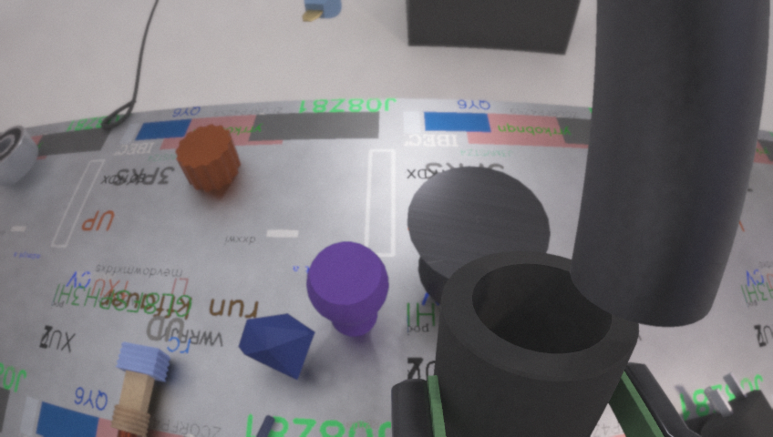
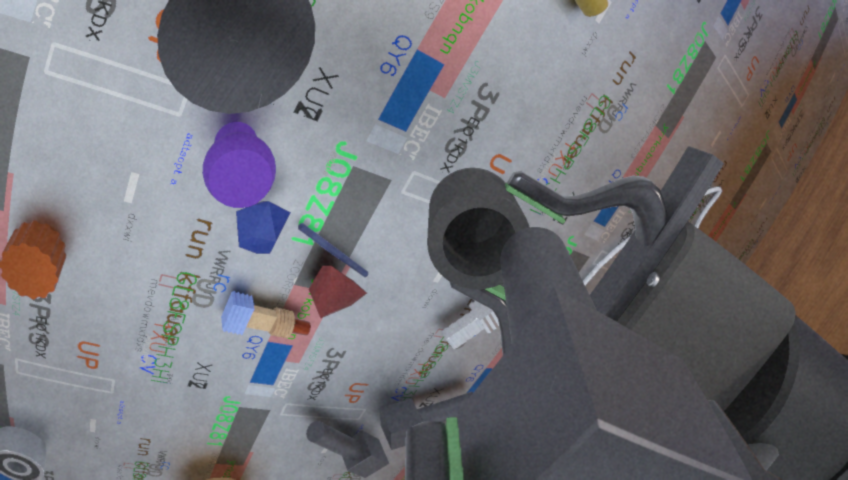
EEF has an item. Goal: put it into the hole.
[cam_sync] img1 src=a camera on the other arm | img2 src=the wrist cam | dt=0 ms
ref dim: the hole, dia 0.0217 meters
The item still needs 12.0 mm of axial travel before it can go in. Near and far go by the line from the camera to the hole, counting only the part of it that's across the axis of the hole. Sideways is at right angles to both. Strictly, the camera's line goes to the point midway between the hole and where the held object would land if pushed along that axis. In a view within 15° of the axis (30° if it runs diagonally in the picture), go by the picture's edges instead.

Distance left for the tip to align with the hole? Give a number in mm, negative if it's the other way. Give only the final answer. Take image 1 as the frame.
12
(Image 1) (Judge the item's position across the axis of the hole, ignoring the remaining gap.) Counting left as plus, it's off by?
-12 mm
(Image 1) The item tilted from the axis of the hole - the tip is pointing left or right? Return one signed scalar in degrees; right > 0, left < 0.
3
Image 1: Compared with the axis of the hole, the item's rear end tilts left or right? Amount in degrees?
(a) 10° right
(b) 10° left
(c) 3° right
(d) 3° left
d
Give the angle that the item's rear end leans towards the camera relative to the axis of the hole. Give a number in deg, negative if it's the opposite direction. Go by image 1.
-2
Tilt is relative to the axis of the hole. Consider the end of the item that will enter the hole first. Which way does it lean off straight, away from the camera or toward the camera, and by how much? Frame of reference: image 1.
Toward the camera, 2°
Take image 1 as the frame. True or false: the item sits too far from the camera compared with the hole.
False
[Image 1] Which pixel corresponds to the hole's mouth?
(543, 302)
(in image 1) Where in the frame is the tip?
(642, 280)
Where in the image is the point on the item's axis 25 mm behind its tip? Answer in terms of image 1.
(680, 62)
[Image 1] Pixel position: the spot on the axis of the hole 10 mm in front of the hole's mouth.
(556, 245)
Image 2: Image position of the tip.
(534, 259)
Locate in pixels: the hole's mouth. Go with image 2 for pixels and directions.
(479, 243)
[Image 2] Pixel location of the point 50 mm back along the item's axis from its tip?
(566, 368)
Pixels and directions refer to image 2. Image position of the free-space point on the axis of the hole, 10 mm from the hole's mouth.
(482, 256)
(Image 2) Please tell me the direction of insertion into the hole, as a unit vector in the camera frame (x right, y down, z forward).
[0.02, -0.36, 0.93]
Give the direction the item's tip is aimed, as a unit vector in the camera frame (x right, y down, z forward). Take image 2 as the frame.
[0.09, -0.35, 0.93]
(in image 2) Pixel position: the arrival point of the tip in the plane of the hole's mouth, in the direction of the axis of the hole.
(526, 242)
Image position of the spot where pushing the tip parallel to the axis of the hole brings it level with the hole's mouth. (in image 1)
(614, 354)
